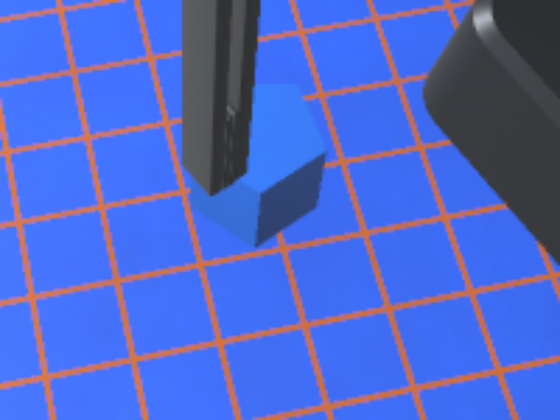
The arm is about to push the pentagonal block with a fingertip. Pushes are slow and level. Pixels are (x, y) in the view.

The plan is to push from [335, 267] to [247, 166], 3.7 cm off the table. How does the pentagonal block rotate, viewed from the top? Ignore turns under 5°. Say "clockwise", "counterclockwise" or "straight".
clockwise
